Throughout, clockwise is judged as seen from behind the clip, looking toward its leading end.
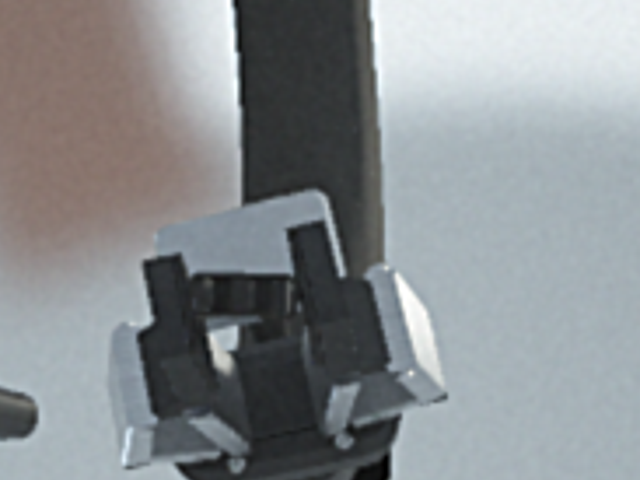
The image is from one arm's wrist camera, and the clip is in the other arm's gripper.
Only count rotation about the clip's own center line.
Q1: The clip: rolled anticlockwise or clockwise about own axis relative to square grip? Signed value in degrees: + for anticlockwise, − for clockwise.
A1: 15

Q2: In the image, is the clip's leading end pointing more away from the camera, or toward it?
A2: toward
